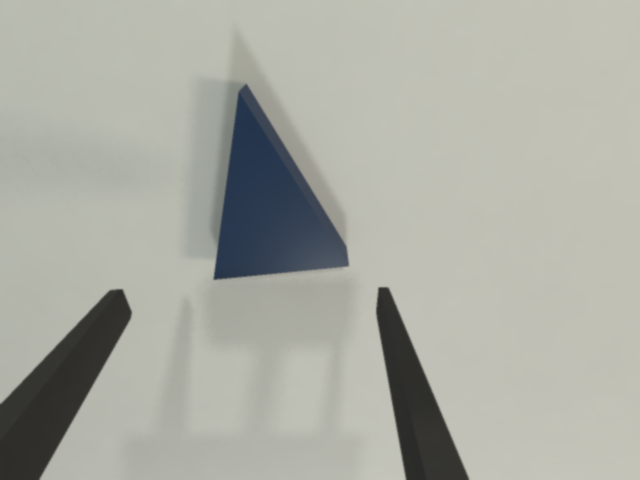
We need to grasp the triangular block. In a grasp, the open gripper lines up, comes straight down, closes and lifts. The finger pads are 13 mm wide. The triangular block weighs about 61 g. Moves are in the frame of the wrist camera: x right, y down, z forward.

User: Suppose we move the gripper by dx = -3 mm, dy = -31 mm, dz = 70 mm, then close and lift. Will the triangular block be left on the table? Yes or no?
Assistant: No

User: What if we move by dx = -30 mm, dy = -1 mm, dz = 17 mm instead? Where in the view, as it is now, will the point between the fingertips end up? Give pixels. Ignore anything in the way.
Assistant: (181, 288)

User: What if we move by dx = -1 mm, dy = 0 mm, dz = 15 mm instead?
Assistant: (258, 292)

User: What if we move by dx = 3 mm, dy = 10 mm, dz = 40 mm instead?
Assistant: (277, 308)

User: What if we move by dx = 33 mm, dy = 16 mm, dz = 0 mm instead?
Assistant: (354, 348)

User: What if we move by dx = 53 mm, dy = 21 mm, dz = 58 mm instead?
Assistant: (381, 323)

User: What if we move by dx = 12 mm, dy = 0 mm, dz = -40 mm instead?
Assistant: (273, 331)

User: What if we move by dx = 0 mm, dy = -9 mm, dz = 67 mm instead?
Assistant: (277, 260)

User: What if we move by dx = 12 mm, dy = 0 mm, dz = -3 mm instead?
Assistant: (286, 301)
